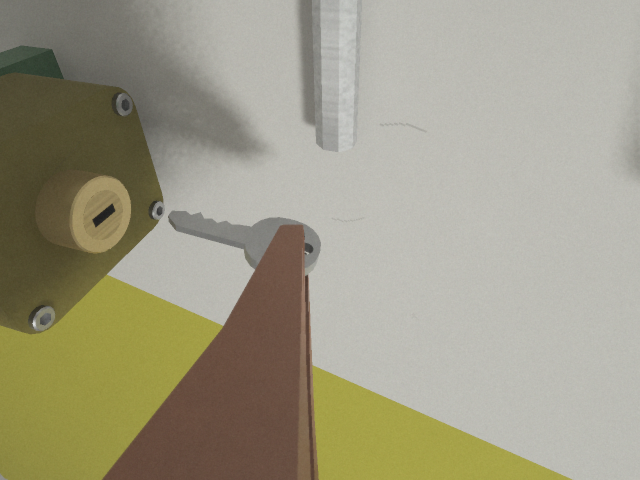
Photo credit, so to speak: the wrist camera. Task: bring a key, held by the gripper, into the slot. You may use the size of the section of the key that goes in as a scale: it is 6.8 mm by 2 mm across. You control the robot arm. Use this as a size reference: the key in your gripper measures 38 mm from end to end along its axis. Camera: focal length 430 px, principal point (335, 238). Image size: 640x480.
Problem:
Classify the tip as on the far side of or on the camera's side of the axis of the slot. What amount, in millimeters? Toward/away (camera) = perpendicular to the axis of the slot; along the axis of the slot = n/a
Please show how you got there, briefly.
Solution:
Tip at (170, 216), slot at (104, 215)
Gap along the axis ≈ 17.4 mm
Pushed straight in, it lands at (110, 203)
Its miss has a component of 3.9 px away from the camera
Scale that way ≈ 2.95 px/mm
Offset = 3.9 / 2.95 = 1.3 mm
=> 1.3 mm to the far side
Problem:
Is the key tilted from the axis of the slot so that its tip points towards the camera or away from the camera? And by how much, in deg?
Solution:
13 degrees towards
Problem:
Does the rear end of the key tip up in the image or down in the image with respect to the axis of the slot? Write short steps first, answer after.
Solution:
Tip at (170, 216)
30 mm back along its center line: (288, 248)
If it were straight, that would be at (283, 240)
The difference has a component of 6.4 px down in the image
At about 4.22 px/mm, that's 6.4 / 4.22 = 1.5 mm
Its rear end leans asin(1.5 / 30) = 3° that way, so its tip points up in the image
=> Down
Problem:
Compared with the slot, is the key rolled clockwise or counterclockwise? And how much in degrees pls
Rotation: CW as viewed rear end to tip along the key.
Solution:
0 degrees
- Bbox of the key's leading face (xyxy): [168, 210, 172, 221]
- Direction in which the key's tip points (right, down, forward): [-0.96, -0.26, 0.00]
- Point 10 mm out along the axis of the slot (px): (138, 222)
